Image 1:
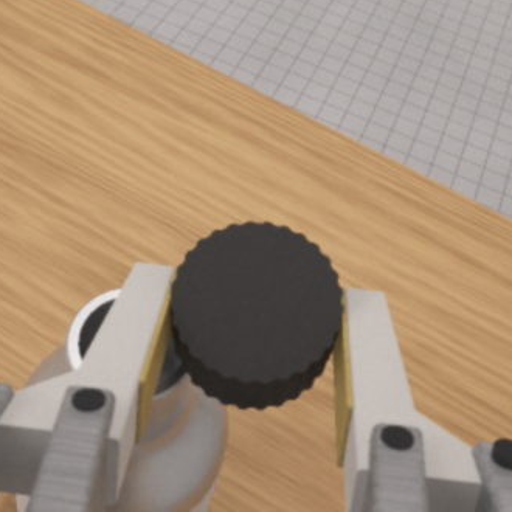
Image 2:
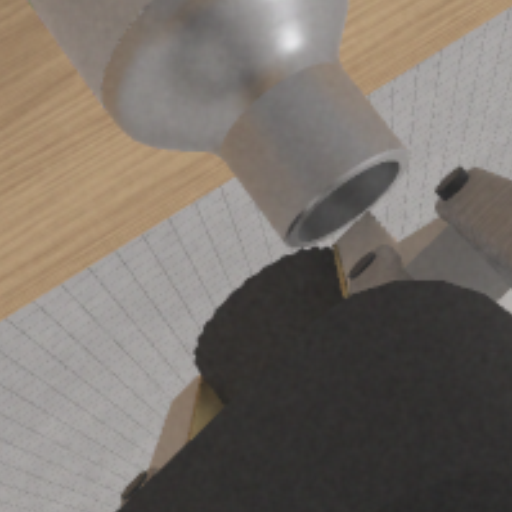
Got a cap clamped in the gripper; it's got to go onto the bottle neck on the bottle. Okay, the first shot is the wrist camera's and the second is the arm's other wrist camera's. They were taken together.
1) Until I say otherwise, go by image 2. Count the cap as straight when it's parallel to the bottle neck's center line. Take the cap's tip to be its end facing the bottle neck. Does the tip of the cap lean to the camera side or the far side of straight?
It leans to the far side, by 10.9°.
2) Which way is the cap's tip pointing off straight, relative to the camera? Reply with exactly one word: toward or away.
away
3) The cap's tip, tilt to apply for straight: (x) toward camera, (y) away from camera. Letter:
x
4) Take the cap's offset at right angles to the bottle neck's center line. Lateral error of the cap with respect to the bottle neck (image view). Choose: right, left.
Left
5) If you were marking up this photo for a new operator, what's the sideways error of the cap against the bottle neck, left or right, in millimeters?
Left, 20.8 mm
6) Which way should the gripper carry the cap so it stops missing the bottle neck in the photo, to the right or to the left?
It should carry it to the right.
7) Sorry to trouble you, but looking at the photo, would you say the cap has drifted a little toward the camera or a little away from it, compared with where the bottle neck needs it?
away
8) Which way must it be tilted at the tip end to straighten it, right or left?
right
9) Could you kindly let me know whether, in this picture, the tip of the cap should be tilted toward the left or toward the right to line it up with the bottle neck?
The tip should be tilted toward the right.
